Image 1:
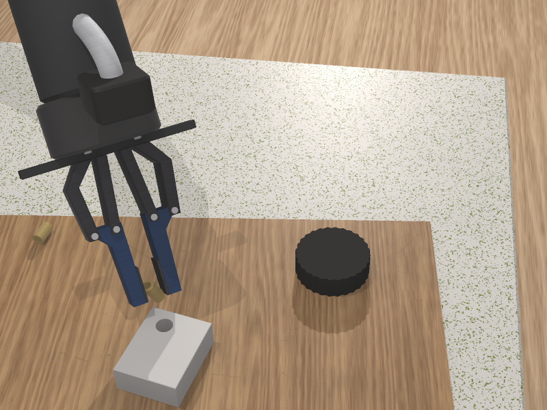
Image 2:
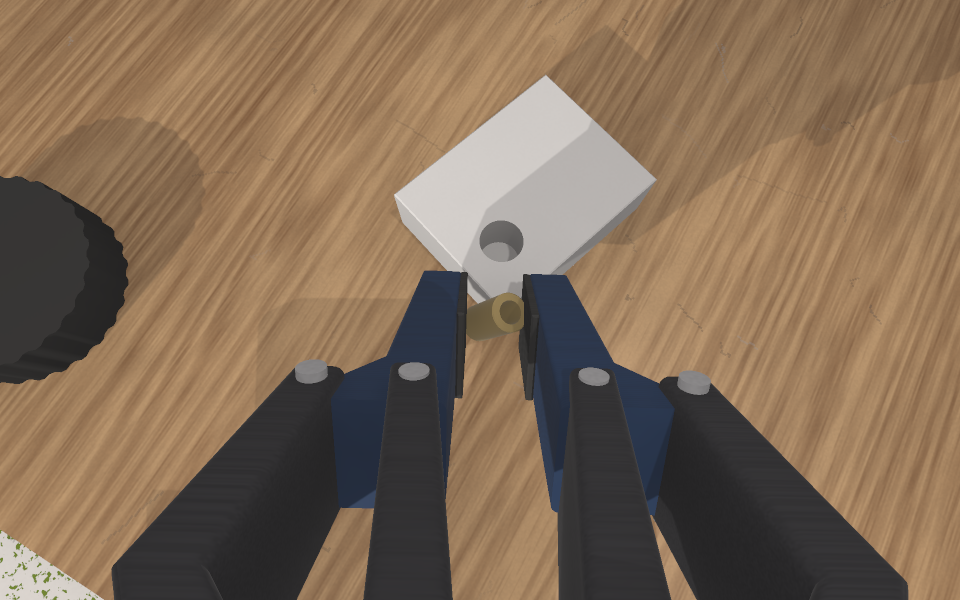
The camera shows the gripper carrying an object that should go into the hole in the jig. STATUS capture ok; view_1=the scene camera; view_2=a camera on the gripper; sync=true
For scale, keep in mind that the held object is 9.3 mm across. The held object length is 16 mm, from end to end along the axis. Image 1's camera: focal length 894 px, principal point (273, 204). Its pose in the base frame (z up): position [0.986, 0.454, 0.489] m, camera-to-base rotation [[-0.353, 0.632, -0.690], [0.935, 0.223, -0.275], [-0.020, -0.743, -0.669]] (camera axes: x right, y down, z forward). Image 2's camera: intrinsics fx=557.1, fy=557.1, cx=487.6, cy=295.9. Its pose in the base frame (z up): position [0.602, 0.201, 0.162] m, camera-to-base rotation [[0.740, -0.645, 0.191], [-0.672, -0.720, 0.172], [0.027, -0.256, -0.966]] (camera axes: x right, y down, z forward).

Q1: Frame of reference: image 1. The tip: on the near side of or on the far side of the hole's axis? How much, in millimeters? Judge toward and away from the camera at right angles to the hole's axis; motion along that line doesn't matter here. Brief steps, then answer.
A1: Image 1: tip at (159, 296), hole at (164, 325)
Image 2: tip at (478, 322), hole at (501, 241)
Let g be the gap along the axis, d the offset away from image 1's camera, and s the offset to the right in image 1
s ≈ -0.3 mm
In image 1 it looks 20.2 mm out along the axis: 0.66 g + 0.75 d = 20.2
In image 2 it looks -21.2 mm out along the axis: 0.35 g - 0.93 d + 0.12 s = -21.2
Solving: g = 3.3 mm, d = 24.0 mm
So: 24.0 mm to the far side
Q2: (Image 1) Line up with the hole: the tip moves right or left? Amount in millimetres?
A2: 0.3 mm right
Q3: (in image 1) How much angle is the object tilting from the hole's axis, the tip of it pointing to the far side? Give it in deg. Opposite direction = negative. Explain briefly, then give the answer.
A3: Tip at (159, 296)
10 mm back along its center line: (152, 289)
If it were straight, that would be at (157, 287)
The difference has a component of 0.8 px to the near side
At about 1.05 px/mm, that's 0.8 / 1.05 = 0.8 mm
Its top leans asin(0.8 / 10) = 5° that way, so its tip points to the far side
So: 5
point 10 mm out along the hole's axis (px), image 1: (162, 315)
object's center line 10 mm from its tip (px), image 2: (497, 316)
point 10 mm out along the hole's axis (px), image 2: (503, 227)
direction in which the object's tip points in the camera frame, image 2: [-0.45, 0.19, 0.87]
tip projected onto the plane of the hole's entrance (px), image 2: (478, 325)
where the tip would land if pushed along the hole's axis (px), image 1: (159, 299)
